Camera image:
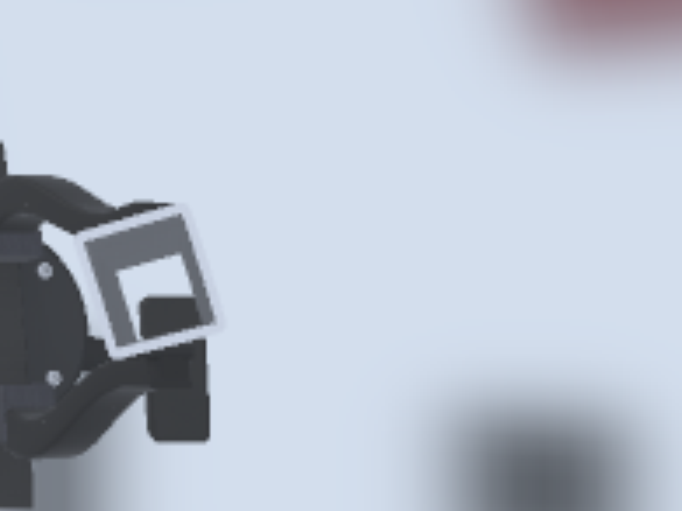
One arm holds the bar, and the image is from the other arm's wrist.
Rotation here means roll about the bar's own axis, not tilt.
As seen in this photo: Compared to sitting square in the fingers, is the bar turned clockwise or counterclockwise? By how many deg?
13° counterclockwise
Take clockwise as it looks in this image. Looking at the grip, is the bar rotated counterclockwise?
yes
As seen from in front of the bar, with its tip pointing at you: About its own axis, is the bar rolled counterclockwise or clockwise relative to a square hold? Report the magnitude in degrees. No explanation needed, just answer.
13° counterclockwise
